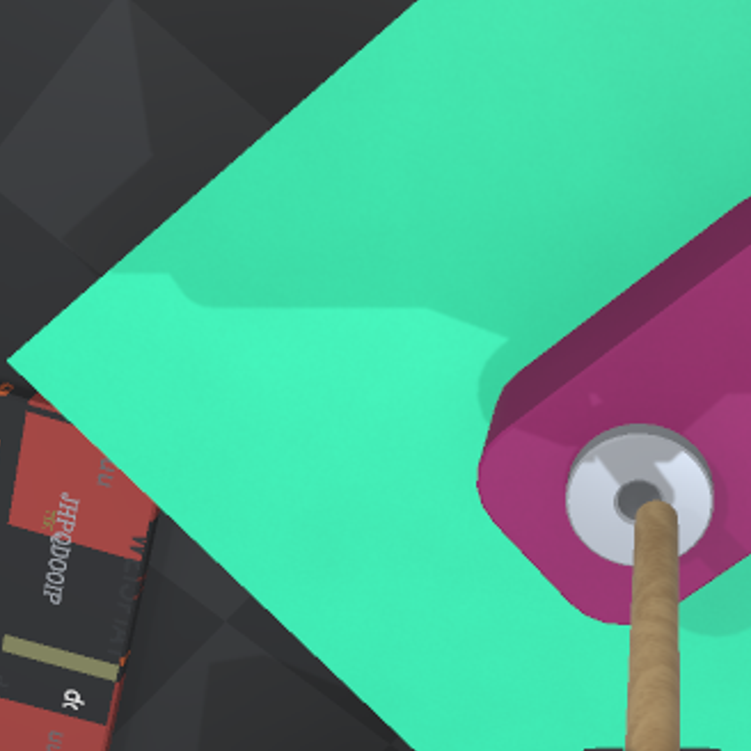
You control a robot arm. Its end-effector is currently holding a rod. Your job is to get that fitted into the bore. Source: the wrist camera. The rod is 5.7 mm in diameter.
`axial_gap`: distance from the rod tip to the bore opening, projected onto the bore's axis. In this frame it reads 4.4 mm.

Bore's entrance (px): (639, 503)
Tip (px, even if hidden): (656, 517)
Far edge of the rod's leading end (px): (656, 532)
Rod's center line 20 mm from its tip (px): (655, 600)
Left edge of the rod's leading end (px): (639, 516)
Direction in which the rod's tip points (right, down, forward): [0.00, -0.48, 0.88]
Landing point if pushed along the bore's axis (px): (656, 502)
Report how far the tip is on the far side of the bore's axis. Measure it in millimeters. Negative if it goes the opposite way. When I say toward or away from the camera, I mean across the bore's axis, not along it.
0
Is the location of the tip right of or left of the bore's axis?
Right
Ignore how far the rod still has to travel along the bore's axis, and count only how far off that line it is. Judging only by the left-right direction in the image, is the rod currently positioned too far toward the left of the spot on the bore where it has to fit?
No
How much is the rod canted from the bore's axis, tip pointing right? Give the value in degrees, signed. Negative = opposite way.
-0.2
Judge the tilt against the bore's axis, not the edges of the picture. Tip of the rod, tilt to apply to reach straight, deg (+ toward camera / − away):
-3.1°
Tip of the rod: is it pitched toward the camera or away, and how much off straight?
Toward, 3.1°
